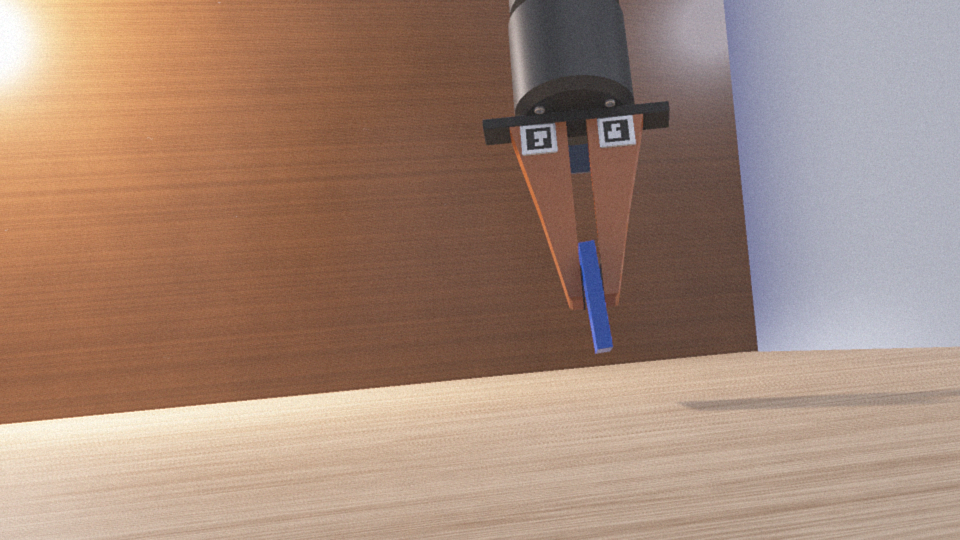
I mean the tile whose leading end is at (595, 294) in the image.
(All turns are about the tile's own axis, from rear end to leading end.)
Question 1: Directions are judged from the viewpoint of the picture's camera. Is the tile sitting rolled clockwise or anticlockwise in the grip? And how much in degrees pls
5° anticlockwise
